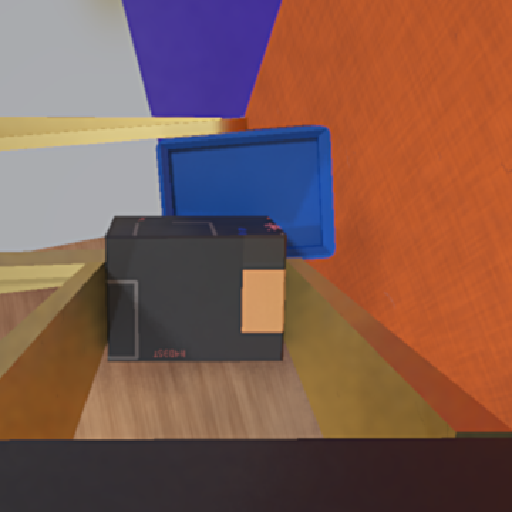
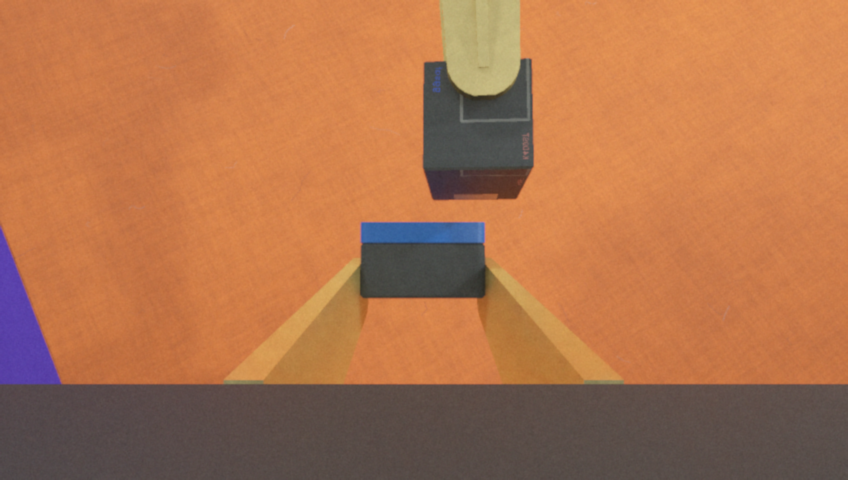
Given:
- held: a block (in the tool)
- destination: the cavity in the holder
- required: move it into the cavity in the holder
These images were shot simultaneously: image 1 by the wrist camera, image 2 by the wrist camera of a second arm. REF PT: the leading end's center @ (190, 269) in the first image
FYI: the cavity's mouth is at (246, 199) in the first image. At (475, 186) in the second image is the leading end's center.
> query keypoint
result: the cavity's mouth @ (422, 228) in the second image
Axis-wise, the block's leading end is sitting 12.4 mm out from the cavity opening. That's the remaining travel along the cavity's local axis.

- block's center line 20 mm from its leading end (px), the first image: (193, 286)
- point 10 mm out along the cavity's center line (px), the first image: (247, 203)
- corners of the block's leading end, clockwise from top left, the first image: (116, 217), (264, 217), (262, 319), (118, 320)
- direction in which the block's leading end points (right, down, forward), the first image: [0.01, -0.19, 0.98]
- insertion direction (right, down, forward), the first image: [0.07, -0.19, 0.98]
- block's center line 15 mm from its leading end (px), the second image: (475, 143)
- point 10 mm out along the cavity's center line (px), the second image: (422, 201)
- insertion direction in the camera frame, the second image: [0.00, 1.00, -0.05]
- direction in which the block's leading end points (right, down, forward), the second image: [-0.01, 0.99, -0.11]
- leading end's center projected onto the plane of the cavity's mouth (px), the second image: (476, 224)
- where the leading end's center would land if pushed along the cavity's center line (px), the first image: (191, 260)
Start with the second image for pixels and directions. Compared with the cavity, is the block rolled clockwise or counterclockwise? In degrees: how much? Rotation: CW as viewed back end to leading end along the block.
4.8° clockwise
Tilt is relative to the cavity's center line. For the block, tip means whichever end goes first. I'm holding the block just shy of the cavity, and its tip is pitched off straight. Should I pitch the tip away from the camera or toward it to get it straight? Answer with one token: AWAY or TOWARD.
AWAY
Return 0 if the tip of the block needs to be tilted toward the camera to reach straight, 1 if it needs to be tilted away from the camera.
1
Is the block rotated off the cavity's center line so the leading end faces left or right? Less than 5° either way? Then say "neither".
neither
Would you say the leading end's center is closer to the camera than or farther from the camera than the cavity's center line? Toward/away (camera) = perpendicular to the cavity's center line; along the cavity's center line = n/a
closer
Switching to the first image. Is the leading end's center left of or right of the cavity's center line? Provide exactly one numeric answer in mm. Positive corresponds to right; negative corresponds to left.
-16.2
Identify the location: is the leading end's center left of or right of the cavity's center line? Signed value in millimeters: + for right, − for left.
-16.2
